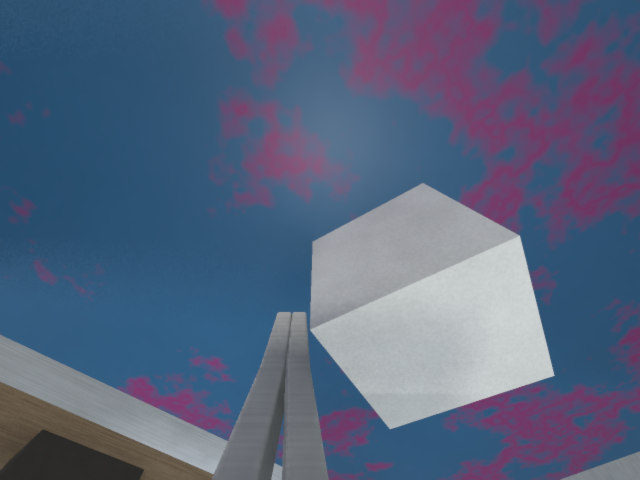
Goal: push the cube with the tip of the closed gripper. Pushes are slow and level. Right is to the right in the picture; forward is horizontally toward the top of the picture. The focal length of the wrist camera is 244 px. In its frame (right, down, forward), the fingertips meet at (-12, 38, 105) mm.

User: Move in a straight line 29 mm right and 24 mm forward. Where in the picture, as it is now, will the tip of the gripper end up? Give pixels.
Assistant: (364, 280)

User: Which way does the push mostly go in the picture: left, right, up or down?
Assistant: right

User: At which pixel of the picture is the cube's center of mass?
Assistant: (408, 294)

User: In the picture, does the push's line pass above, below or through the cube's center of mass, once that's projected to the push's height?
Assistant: Above it

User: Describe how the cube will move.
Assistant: It slides, and turns clockwise by about 20° (seen from above).

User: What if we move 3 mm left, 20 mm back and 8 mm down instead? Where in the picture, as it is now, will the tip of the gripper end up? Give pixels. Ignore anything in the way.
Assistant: (290, 346)
